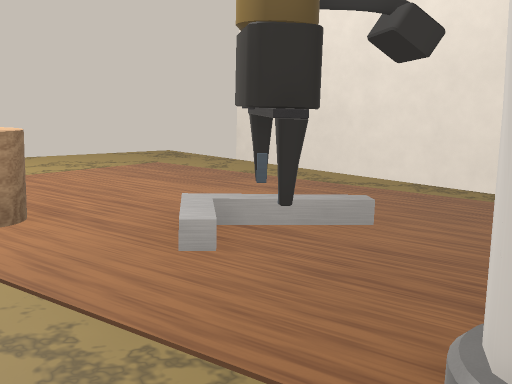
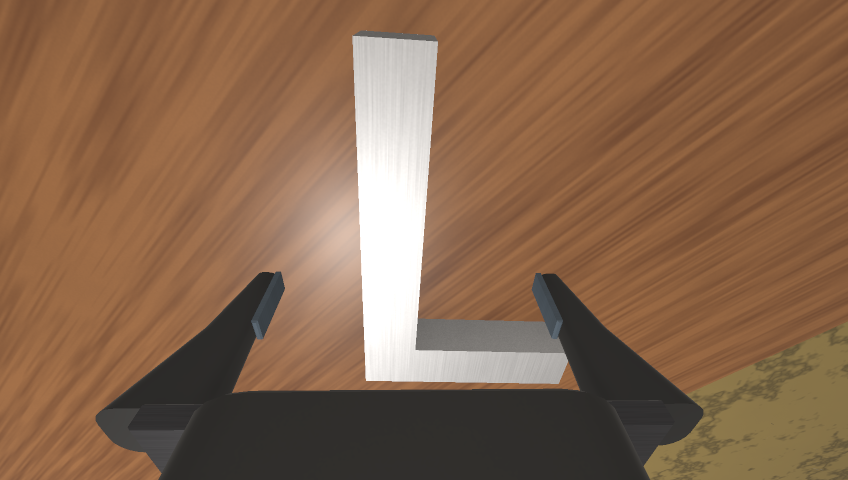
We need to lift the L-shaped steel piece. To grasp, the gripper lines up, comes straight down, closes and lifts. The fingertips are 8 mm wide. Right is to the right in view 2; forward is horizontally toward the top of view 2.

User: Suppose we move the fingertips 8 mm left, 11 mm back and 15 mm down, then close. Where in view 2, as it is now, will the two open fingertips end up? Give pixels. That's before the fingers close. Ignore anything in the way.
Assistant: (279, 277) and (500, 278)

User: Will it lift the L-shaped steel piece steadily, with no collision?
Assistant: Yes.
